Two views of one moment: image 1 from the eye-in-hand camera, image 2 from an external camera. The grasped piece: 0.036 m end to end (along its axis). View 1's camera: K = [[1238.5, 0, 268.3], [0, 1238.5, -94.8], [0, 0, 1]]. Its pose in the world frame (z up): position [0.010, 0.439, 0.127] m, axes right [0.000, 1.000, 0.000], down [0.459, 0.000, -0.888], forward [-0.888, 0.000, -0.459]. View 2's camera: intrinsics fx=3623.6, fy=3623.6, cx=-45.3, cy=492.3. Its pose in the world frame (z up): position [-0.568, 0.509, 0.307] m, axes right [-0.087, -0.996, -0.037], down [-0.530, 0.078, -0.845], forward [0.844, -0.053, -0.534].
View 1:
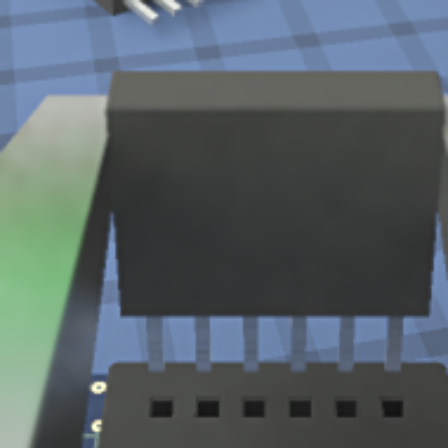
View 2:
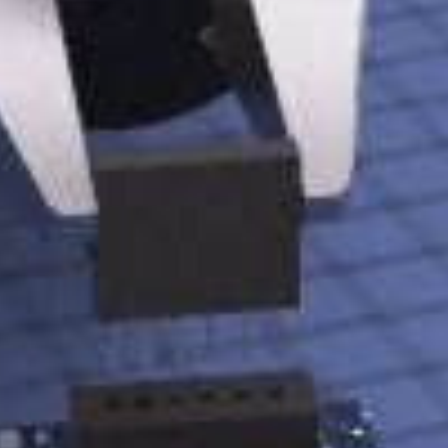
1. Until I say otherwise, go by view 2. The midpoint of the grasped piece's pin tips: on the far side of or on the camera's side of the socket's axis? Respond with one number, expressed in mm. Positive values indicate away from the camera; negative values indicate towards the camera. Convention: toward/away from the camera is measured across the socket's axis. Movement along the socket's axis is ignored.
0.1
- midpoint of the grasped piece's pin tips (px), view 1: x=274, y=365
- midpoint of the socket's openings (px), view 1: x=277, y=406
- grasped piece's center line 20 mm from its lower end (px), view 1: x=275, y=222
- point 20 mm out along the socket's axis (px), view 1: x=278, y=270
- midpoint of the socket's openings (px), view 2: x=193, y=397
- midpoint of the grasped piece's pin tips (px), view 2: x=195, y=362
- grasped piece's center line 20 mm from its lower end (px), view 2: x=195, y=249
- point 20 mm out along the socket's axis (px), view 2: x=192, y=285
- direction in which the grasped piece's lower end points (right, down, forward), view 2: [0.04, 0.84, 0.53]
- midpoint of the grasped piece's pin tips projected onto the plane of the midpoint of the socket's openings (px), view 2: x=195, y=397
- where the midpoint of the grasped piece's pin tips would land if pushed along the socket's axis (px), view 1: x=274, y=406
